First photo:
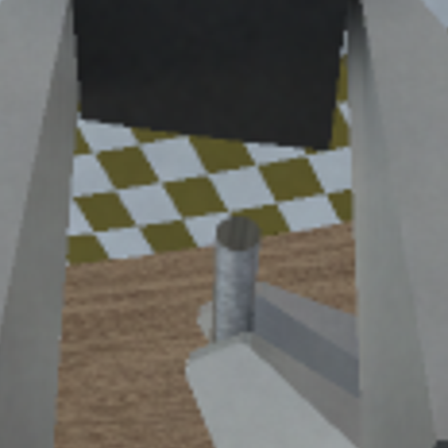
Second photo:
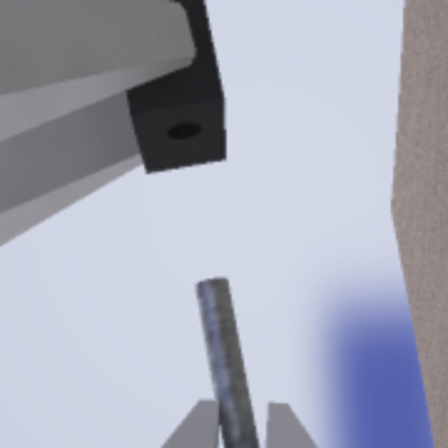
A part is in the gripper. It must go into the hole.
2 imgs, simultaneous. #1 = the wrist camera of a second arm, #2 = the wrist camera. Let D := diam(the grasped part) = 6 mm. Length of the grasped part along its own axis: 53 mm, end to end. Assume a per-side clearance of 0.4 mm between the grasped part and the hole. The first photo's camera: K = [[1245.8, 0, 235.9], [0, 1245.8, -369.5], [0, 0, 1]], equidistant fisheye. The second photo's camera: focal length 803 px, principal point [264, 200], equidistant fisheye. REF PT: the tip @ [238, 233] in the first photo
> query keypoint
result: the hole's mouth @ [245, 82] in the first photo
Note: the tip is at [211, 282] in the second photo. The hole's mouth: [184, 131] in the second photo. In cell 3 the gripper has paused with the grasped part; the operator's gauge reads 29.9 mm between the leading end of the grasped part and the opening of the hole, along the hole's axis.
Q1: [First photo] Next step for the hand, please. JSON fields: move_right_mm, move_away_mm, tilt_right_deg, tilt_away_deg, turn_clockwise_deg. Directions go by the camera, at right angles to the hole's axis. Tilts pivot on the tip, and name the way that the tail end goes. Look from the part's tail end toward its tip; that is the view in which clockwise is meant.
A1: {"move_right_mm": -0.1, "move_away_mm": 0.3, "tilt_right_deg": 0, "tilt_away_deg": 1, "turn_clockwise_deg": 0}
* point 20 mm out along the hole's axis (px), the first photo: [239, 187]
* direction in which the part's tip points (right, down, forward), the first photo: [0.04, -0.90, -0.43]
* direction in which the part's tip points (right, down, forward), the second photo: [-0.19, -0.92, 0.33]
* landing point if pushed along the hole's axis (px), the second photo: [183, 131]
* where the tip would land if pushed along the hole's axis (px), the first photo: [246, 84]
